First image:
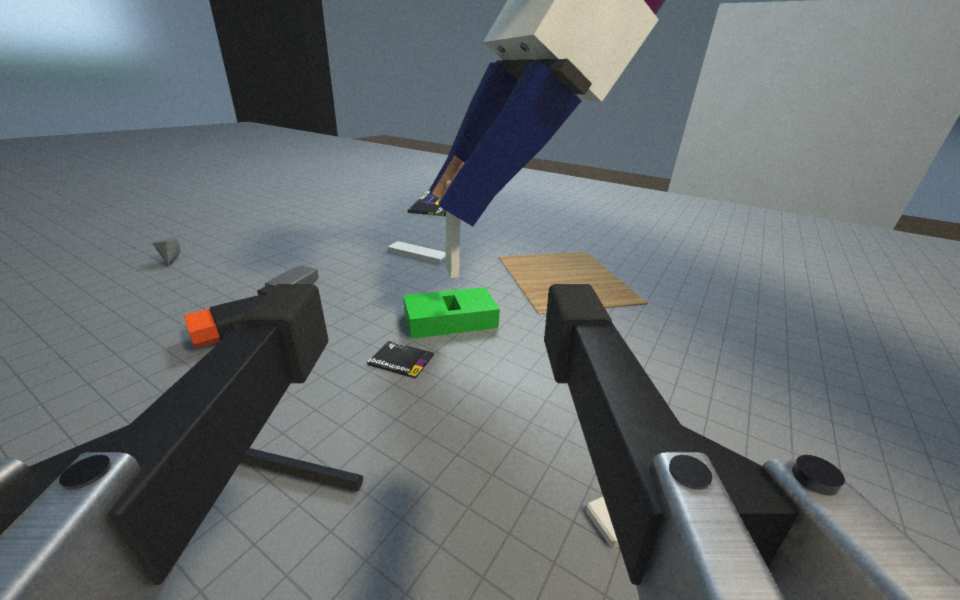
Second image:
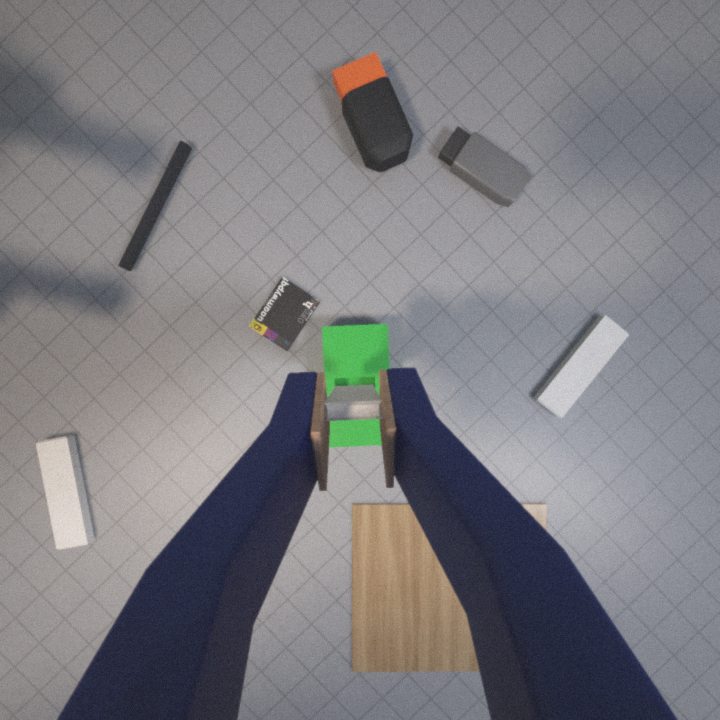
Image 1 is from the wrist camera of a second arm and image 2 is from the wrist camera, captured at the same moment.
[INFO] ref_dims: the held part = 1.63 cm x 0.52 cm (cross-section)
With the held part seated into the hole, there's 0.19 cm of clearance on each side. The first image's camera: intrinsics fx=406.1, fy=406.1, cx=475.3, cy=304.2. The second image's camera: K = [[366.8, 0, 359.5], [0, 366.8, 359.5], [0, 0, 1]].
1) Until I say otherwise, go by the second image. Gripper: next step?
It's lined up and straight, so slide it straight in.
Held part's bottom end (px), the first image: (452, 273)
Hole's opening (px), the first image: (451, 302)
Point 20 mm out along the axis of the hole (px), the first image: (451, 276)
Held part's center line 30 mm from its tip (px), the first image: (452, 229)
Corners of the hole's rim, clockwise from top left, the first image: (441, 296), (454, 295), (461, 309), (448, 310)
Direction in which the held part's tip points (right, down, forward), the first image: [-0.04, 0.87, 0.50]
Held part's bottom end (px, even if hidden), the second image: (354, 391)
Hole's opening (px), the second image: (355, 386)
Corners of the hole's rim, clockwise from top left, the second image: (334, 378), (374, 376), (375, 394), (335, 396)
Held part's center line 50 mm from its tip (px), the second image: (353, 407)
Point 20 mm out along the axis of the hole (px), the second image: (354, 390)
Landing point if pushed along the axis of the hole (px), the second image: (354, 386)
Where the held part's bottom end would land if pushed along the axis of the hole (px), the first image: (451, 302)
